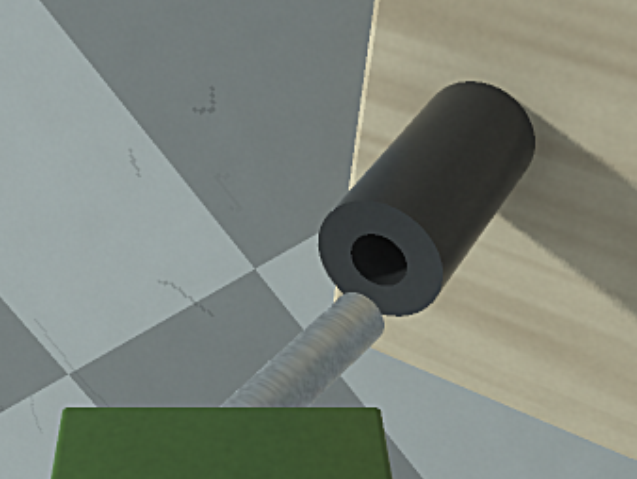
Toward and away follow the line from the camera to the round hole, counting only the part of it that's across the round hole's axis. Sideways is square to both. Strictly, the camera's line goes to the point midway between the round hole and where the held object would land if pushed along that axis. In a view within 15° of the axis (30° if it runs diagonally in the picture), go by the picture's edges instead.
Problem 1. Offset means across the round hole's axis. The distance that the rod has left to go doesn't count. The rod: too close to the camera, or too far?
Too close
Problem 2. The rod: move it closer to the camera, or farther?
Farther
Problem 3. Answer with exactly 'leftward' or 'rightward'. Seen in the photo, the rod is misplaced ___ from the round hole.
rightward
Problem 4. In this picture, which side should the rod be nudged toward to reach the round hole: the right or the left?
It should be nudged toward the left.
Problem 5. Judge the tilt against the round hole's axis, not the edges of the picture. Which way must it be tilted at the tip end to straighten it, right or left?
left
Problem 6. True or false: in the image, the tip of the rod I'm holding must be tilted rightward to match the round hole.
False
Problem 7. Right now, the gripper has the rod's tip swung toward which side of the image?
Right
